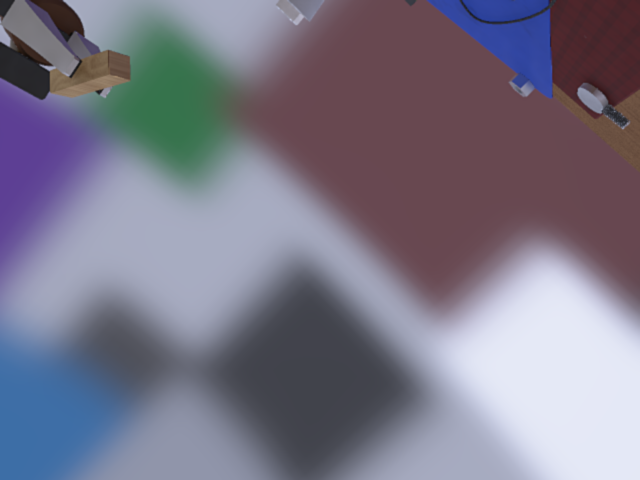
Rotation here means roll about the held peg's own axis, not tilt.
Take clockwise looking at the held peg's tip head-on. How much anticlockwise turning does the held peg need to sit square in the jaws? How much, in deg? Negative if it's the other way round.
-18
